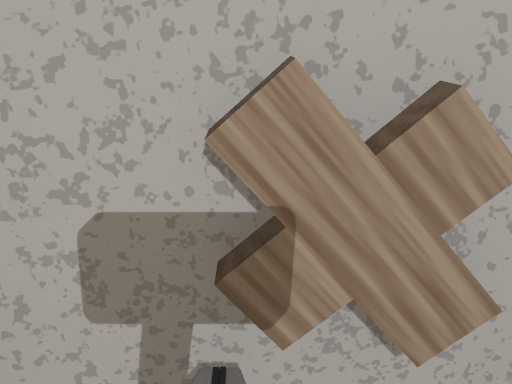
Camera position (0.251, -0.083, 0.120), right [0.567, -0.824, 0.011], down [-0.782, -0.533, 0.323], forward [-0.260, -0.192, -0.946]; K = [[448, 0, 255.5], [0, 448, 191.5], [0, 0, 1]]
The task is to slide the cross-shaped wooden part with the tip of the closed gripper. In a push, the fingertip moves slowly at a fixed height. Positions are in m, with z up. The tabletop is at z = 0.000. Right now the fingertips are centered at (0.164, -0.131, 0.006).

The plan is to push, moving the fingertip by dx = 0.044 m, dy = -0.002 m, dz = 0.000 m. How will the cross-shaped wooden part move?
It slides along with almost no turn.

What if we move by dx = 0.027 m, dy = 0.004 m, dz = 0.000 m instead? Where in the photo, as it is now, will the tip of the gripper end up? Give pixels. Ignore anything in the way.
(257, 305)

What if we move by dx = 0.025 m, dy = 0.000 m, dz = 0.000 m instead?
(266, 316)
